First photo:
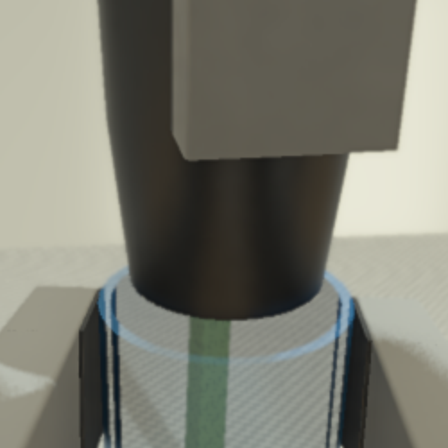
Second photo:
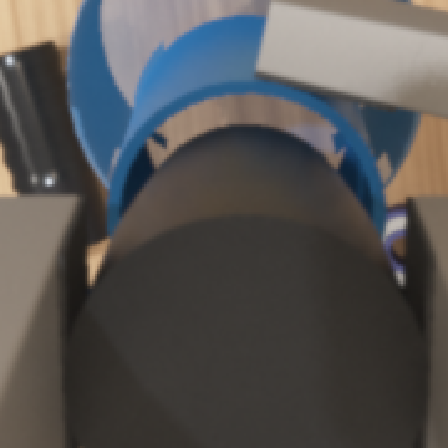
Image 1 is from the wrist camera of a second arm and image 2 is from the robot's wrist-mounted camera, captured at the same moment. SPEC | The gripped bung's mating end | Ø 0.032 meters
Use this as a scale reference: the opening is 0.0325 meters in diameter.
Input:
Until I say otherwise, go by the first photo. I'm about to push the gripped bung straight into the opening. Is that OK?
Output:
Yes. It's lined up and straight, so guide it straight in.
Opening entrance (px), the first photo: (226, 298)
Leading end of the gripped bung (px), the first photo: (226, 274)
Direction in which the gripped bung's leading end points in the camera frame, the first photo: [-0.02, 0.89, 0.45]
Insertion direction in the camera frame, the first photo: [-0.02, 0.89, 0.45]
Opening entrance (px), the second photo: (246, 217)
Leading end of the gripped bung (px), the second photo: (246, 227)
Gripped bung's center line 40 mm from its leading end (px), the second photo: (246, 362)
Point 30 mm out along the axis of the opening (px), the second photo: (246, 307)
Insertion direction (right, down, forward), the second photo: [0.00, -0.31, 0.95]
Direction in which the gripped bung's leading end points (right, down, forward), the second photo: [0.00, -0.31, 0.95]
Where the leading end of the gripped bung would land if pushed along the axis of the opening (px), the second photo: (246, 217)
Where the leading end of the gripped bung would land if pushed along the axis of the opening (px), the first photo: (225, 298)
